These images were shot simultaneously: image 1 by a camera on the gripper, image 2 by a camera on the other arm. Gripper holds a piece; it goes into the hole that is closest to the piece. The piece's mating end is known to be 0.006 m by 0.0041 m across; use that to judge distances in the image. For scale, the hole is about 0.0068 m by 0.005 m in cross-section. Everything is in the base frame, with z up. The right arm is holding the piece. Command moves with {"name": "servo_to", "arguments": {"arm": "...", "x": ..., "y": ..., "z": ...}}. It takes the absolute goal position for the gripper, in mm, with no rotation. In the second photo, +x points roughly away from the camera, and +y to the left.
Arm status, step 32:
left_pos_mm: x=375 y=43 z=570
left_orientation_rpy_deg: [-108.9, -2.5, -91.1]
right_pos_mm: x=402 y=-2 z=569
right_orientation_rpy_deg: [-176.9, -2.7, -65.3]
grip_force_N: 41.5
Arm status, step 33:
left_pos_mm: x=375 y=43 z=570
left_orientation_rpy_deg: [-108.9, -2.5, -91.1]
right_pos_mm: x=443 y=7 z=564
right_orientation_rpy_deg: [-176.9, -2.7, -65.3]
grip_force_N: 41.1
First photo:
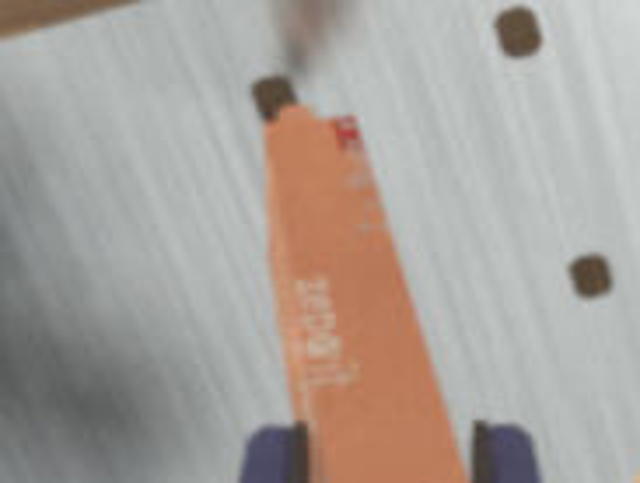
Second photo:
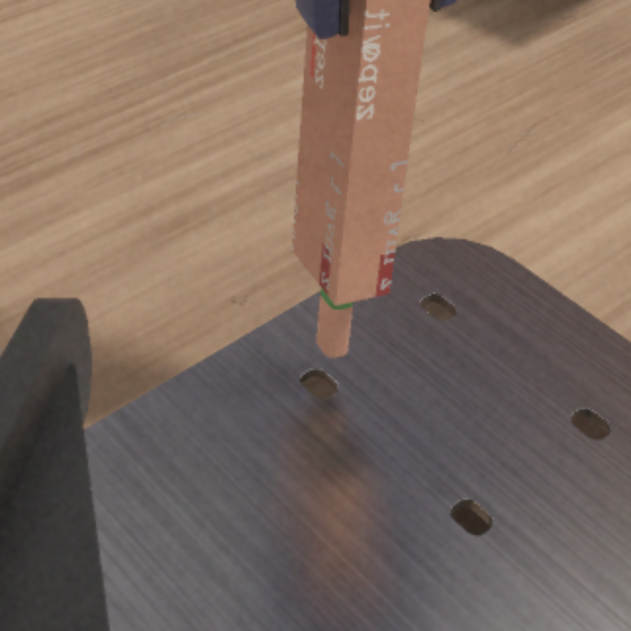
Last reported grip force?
41.1 N
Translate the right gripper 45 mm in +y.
{"name": "servo_to", "arguments": {"arm": "right", "x": 443, "y": 52, "z": 564}}
